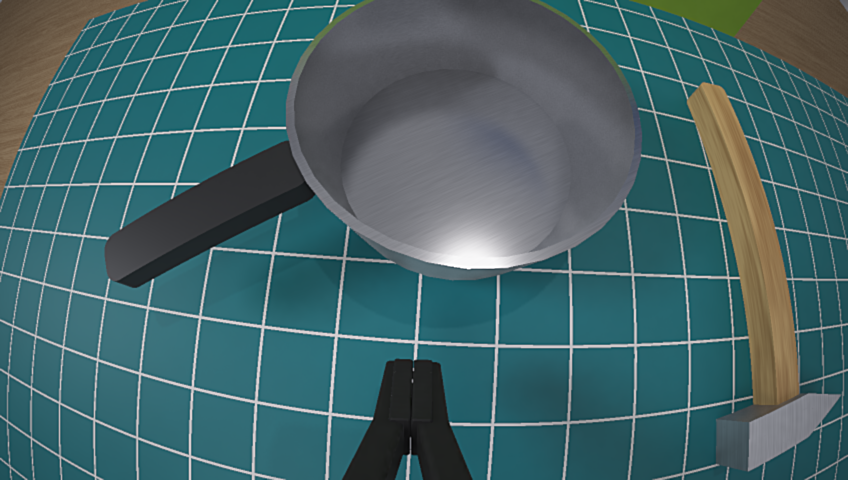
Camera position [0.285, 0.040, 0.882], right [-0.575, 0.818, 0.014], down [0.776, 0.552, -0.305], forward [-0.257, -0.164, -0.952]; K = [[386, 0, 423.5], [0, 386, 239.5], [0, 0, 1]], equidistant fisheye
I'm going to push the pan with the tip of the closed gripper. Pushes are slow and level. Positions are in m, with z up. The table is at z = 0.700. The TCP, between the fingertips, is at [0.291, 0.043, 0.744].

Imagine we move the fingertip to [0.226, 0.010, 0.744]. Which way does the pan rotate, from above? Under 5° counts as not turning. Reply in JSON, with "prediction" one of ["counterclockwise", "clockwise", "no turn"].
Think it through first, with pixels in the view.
The push goes from [413, 379] to [441, 187].
In the view, it goes mostly up.
The center of mass is at [452, 140]. Projected to the push's height, it's at [456, 114].
The push's line passes through the center of mass.
Pushing up, through the center of mass, slides it with almost no turn.
Answer: {"prediction": "no turn"}
